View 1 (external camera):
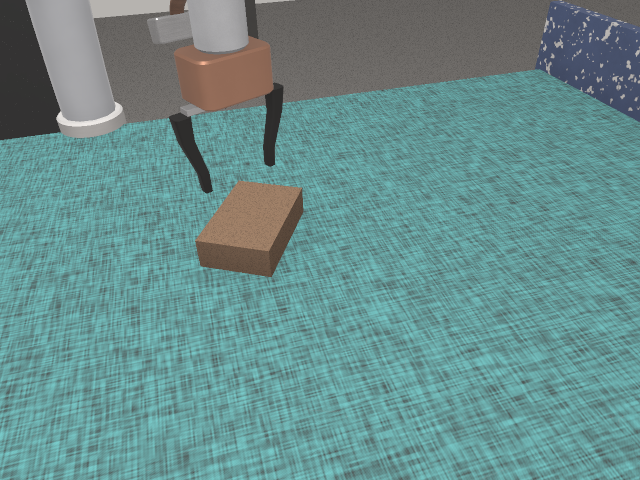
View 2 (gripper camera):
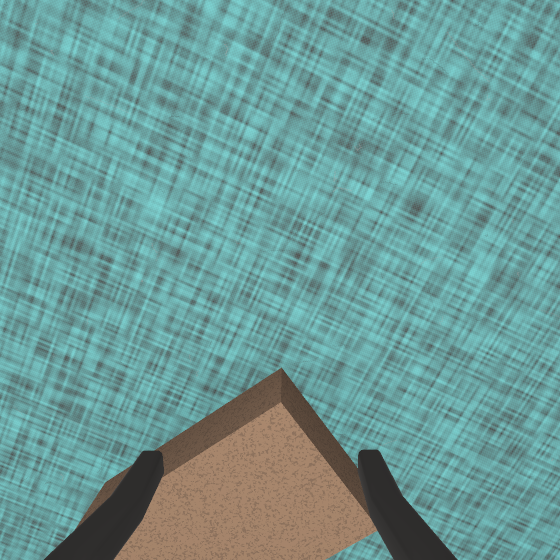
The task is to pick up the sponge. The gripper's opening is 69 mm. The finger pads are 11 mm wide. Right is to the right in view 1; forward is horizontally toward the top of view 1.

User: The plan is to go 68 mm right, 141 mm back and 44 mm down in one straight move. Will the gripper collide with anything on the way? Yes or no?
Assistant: Yes
